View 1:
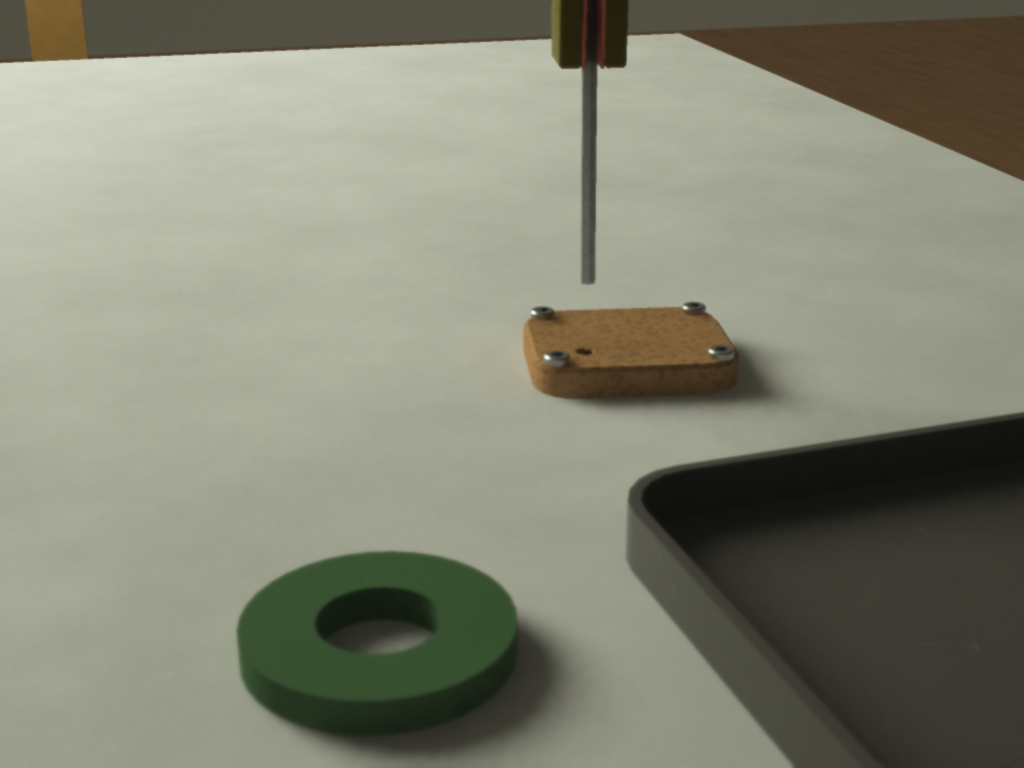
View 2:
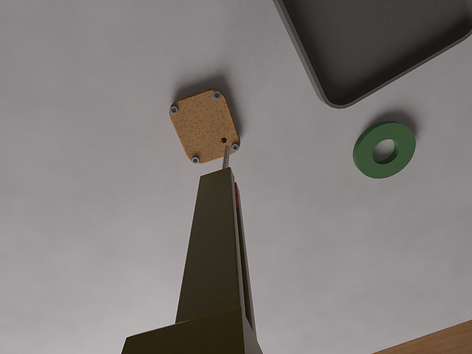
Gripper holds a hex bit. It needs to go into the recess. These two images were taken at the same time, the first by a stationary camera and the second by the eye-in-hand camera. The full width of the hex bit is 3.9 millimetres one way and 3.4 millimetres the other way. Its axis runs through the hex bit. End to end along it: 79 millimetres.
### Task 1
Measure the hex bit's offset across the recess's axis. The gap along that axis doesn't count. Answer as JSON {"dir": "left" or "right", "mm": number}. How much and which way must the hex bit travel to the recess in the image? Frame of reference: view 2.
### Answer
{"dir": "left", "mm": 2}
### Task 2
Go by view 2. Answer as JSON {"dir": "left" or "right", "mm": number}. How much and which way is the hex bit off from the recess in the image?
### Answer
{"dir": "right", "mm": 2}
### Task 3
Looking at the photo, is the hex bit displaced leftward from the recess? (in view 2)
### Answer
No
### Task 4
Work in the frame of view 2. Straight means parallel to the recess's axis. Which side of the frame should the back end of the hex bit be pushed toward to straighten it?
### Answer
Right
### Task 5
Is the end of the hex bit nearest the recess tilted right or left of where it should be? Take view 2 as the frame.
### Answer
right
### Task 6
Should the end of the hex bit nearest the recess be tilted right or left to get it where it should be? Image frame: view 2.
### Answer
left
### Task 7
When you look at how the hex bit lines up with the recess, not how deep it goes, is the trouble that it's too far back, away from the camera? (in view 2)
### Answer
No
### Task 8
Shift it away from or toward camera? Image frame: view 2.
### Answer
Away
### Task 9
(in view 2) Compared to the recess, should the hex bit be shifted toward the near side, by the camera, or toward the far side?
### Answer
Toward the far side, 1 mm.
